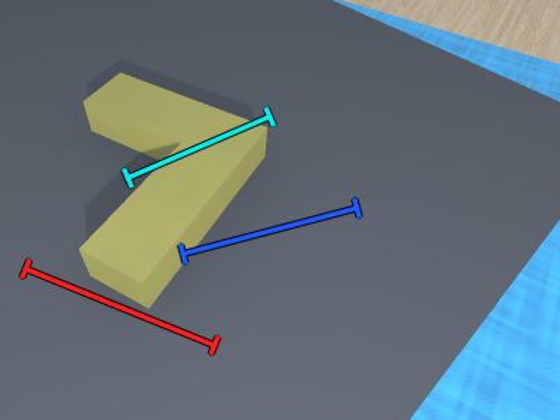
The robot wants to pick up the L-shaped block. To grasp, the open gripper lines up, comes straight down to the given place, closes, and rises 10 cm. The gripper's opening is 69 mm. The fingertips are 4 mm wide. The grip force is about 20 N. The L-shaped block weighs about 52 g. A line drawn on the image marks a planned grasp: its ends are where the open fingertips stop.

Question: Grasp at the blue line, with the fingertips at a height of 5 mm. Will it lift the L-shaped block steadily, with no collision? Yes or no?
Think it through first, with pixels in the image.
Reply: Open fingertips: (182, 253) and (356, 208)
Way in: a finger hits the L-shaped block at (173, 233).
Answer: No
